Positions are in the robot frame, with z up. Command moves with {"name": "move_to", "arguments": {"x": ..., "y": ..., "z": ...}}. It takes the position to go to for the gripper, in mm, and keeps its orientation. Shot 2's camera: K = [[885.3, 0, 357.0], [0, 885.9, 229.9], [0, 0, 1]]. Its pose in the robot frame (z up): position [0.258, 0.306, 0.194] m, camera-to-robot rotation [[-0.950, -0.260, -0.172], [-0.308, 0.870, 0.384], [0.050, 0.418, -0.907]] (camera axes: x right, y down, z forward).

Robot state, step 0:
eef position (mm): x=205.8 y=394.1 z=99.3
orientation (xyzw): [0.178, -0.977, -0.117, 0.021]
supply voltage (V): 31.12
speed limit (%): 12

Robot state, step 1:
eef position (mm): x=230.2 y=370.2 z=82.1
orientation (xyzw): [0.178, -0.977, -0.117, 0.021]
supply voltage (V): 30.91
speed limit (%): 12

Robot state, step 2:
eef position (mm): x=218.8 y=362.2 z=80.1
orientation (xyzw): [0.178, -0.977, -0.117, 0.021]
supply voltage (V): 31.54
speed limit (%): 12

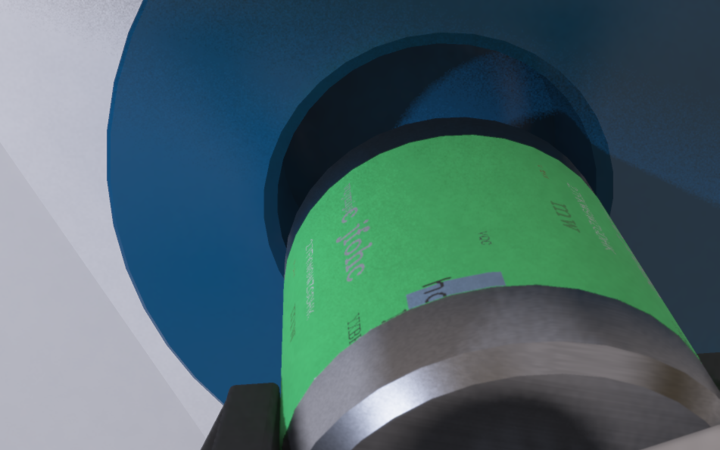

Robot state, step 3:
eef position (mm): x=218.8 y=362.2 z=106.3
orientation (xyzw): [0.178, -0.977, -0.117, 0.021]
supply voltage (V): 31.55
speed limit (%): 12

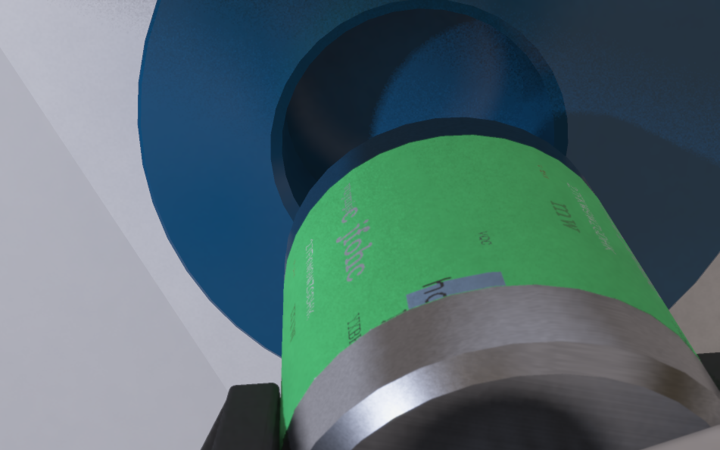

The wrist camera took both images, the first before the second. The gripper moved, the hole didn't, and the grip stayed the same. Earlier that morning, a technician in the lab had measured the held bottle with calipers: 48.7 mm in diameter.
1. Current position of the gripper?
x=218.8 y=362.2 z=106.3
